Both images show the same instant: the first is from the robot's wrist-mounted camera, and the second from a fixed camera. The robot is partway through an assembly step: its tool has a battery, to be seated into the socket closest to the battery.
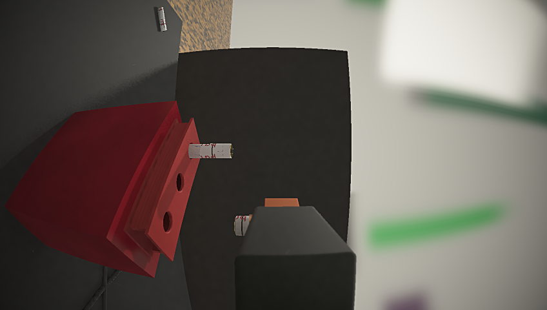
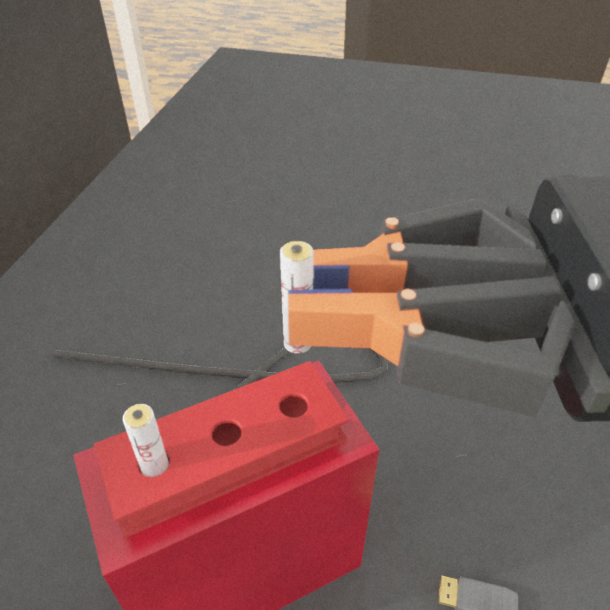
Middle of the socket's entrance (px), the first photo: [168, 222]
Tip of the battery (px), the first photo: [235, 225]
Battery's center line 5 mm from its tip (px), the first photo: [245, 225]
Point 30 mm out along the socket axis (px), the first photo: [217, 225]
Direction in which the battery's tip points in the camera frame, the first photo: [-1.00, 0.00, 0.00]
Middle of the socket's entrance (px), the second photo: [293, 405]
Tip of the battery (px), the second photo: [298, 343]
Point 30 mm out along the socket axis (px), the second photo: [292, 358]
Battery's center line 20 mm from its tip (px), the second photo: [297, 304]
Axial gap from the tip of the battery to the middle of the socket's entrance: 40.6 mm
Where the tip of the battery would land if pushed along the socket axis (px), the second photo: [298, 408]
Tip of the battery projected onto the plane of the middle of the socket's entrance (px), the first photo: [165, 221]
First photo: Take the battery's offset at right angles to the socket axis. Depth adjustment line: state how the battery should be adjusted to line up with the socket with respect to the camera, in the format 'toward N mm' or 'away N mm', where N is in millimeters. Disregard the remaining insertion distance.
away 3.0 mm
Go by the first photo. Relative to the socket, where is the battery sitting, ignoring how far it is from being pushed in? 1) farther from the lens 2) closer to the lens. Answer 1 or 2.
2
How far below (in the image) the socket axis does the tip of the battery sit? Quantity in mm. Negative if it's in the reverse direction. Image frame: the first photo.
-0.4
